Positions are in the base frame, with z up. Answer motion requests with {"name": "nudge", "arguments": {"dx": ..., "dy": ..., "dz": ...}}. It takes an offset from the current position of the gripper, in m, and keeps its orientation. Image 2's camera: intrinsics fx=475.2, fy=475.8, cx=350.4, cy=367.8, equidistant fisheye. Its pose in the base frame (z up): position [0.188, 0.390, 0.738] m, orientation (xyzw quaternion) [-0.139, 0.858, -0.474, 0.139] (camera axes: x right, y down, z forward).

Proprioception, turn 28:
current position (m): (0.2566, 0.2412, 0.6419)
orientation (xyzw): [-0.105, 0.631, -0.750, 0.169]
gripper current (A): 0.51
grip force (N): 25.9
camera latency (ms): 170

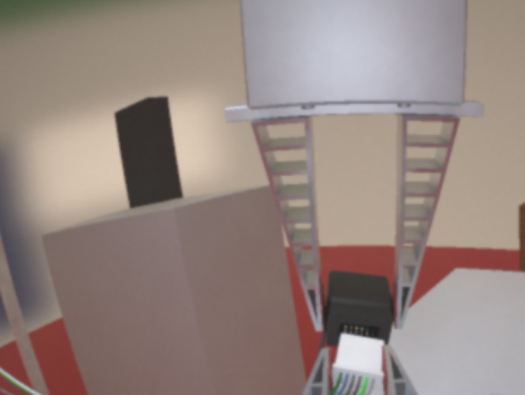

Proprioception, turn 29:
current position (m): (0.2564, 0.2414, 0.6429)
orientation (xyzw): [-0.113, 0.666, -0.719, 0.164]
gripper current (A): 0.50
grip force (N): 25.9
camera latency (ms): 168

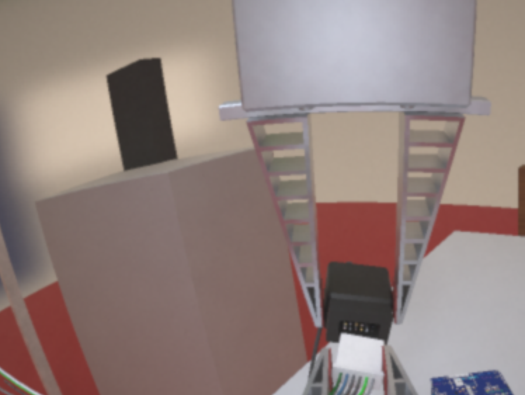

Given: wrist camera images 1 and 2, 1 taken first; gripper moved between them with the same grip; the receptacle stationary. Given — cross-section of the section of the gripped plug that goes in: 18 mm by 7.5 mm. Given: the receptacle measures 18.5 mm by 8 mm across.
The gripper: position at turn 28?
(0.2566, 0.2412, 0.6419)

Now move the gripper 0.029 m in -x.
{"name": "nudge", "arguments": {"dx": -0.0290, "dy": 0.0000, "dz": 0.0000}}
